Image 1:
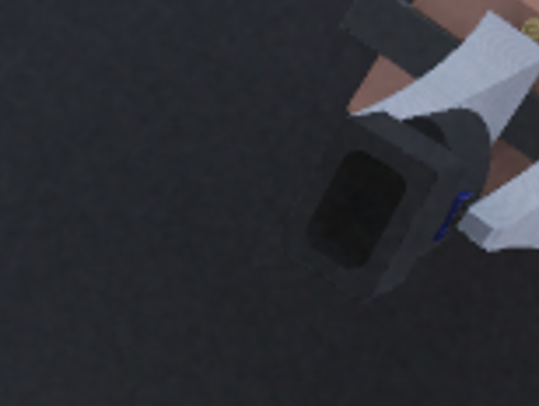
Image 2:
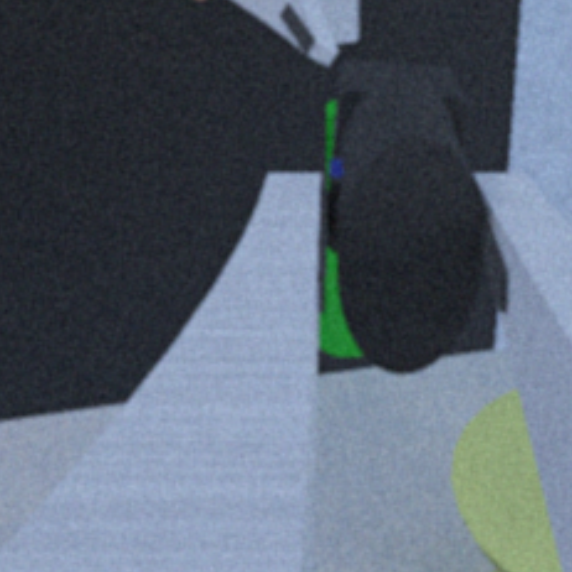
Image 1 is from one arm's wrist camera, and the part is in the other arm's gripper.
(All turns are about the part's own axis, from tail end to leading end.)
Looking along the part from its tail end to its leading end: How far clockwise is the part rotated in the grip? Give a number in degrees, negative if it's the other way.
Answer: 4
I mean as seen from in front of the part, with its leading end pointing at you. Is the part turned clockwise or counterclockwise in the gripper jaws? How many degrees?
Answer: 4° counterclockwise
